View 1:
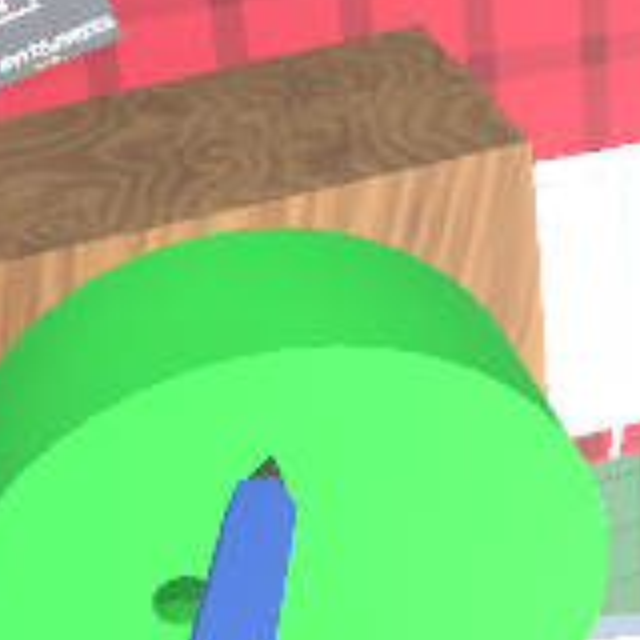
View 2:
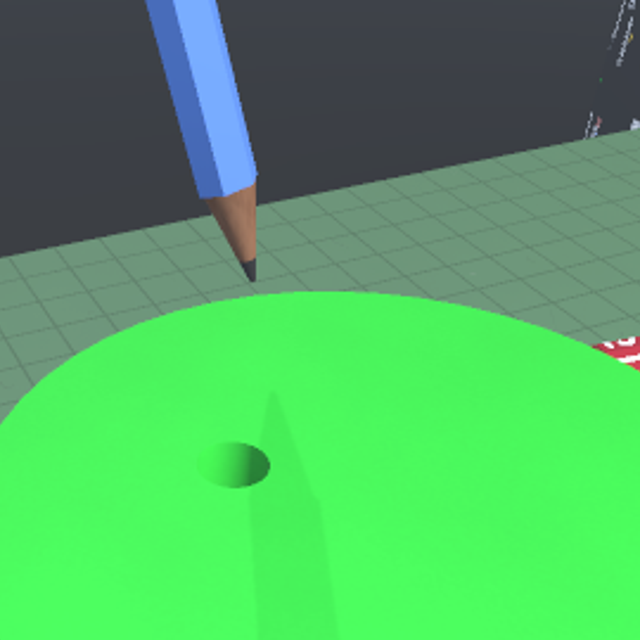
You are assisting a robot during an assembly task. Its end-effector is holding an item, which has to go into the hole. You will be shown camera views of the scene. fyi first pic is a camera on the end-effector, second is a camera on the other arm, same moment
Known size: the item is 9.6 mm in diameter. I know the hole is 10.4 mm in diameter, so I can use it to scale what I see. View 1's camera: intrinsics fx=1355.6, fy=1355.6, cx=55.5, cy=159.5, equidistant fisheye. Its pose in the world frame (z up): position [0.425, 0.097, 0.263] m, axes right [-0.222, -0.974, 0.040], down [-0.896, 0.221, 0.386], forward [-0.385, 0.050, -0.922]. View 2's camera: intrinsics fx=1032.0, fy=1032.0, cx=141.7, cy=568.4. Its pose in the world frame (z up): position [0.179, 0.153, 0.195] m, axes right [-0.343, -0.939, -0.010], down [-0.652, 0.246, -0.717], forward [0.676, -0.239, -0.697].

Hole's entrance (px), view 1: (184, 601)
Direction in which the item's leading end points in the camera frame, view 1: [0.23, -0.20, 0.95]
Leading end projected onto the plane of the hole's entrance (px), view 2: (249, 333)
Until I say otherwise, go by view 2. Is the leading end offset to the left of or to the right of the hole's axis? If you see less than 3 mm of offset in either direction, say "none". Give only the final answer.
none
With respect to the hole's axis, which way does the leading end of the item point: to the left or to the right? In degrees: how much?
Right, 18°
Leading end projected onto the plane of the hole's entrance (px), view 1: (259, 421)
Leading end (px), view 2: (253, 281)
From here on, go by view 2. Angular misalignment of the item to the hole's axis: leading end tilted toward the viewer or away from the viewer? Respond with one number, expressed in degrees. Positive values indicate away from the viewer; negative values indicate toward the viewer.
-7
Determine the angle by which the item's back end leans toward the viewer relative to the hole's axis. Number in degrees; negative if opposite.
-7
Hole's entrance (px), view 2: (233, 464)
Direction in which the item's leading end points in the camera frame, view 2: [0.30, 0.78, 0.55]
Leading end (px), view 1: (271, 459)
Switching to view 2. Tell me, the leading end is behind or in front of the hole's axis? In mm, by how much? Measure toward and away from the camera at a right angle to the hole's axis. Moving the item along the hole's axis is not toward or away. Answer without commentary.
Behind, 34.7 mm
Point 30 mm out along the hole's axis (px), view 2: (245, 267)
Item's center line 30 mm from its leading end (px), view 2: (202, 83)
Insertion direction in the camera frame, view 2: [0.01, 0.72, 0.70]
